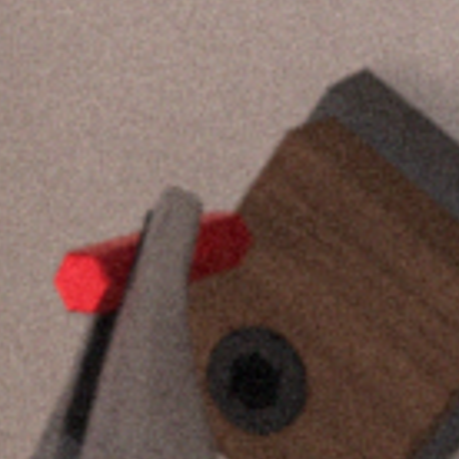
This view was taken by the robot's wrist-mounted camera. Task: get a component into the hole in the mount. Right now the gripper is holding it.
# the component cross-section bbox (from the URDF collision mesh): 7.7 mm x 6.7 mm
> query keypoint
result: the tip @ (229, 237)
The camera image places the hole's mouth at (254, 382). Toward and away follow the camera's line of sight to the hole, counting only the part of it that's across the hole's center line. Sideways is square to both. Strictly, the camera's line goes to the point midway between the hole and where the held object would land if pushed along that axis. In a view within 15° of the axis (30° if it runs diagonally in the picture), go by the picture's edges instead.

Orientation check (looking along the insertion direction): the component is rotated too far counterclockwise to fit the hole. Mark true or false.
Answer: False
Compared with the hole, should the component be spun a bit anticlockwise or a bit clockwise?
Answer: anticlockwise
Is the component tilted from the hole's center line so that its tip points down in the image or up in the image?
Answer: Down
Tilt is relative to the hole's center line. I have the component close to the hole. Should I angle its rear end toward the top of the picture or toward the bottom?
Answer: Bottom
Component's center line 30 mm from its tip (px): (87, 281)
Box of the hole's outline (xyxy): [228, 351, 280, 412]
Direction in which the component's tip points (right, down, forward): [0.44, -0.05, 0.90]
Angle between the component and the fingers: 31°
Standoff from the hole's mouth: 2.9 mm
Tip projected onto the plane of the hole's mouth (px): (239, 232)
